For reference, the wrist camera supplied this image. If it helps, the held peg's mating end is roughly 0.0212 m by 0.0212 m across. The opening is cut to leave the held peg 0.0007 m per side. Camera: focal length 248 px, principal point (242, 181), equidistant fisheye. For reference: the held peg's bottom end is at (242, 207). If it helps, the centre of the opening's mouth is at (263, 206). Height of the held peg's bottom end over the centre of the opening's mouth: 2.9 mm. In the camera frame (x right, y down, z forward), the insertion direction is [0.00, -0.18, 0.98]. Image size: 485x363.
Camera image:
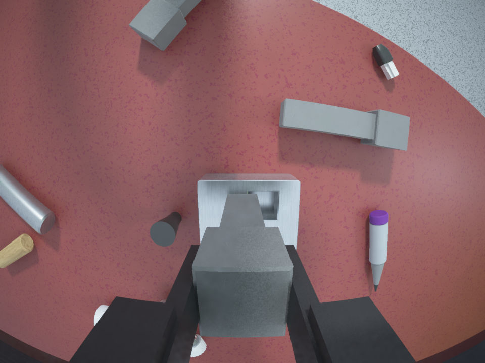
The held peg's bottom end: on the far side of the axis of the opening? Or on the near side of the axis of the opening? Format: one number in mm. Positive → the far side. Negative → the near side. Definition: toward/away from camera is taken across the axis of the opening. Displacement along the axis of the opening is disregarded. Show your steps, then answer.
Tip at (242, 207), opening at (263, 206)
Gap along the axis ≈ 2.9 mm
Pushed straight in, it lands at (242, 206)
Its miss has a component of 3.2 px to the near side
Scale that way ≈ 1.28 px/mm
Offset = 3.2 / 1.28 = 2.5 mm
=> -2.5

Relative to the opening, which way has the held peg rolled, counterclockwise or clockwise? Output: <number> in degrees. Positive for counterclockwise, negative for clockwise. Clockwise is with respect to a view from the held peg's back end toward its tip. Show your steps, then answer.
Across its tip, its midline runs from (229, 207) to (255, 207)
Matched to the opening, that would run from (229, 207) to (255, 207)
So it's rolled about 0°
=> 0
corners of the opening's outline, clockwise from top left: (248, 191), (278, 191), (277, 220), (247, 220)
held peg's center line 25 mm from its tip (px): (242, 218)
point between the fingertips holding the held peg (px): (242, 262)
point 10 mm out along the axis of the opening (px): (264, 210)
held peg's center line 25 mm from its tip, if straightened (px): (242, 218)
